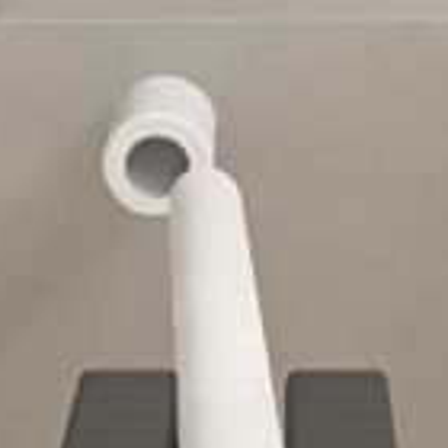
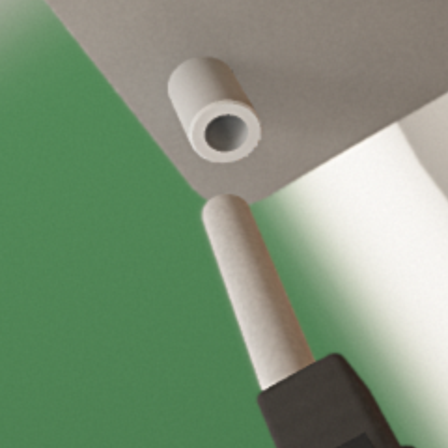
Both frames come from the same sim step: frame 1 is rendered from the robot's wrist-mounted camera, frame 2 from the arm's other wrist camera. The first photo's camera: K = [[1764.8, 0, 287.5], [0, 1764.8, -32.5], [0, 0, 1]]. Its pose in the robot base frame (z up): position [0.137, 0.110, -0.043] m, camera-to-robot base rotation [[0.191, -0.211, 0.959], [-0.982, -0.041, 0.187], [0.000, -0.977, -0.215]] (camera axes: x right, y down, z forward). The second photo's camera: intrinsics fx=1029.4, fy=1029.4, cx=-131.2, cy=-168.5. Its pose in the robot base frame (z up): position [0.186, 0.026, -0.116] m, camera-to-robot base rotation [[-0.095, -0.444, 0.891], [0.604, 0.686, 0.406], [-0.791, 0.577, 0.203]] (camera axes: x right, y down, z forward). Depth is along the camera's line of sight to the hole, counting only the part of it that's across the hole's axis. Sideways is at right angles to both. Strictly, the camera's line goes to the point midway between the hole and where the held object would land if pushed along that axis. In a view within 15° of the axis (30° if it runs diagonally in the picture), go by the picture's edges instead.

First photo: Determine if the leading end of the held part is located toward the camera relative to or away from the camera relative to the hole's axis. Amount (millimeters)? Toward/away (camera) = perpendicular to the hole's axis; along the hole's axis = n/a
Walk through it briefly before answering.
The first photo: tip at [204, 202], hole at [157, 166]
The second photo: tip at [226, 214], hole at [226, 133]
Let g be the gap along the axis, d the offset away from the first photo's camera, and s the offset to the right in the first photo
s ≈ 4.8 mm
In the first photo it looks 2.4 mm out along the axis: 0.33 g + 0.94 d - 0.04 s = 2.4
In the second photo it looks 9.2 mm out along the axis: 0.59 g - 0.02 d - 0.8 s = 9.2
Solving: g = 21.9 mm, d = -4.9 mm
Final answer: Toward, 4.9 mm

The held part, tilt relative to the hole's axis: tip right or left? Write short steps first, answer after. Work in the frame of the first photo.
Tip at [204, 202]
30 mm back along its center line: [218, 333]
If it were straight, that would be at [193, 345]
The difference has a component of 23.1 px right
At about 13.92 px/mm, that's 23.1 / 13.92 = 1.7 mm
Its back end leans asin(1.7 / 30) = 3° that way, so its tip points left
Final answer: Left

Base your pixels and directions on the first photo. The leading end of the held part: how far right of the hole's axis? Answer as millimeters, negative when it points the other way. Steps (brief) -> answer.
Tip at [204, 202], hole at [157, 166]
Gap along the axis ≈ 22.0 mm
Pushed straight in, it lands at [210, 126]
Its miss has a component of 47.8 px right
Scale that way ≈ 9.93 px/mm
Offset = 47.8 / 9.93 = 4.8 mm
Final answer: 4.8

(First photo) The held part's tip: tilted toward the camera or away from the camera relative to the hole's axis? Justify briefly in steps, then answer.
If it were straight, the held part would be seen about 20° from end-on
It's seen about 18° from end-on
Its back end leans 20 - 18 = 2° toward the camera, so its tip points away from the camera
Final answer: Away
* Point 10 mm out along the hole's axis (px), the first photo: [151, 200]
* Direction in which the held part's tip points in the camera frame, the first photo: [-0.08, -0.18, 0.98]
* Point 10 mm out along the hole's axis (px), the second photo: [246, 172]
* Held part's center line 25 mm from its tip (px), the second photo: [280, 355]
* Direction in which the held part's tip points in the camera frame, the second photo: [0.09, -0.26, 0.96]
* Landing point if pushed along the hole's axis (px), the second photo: [184, 122]
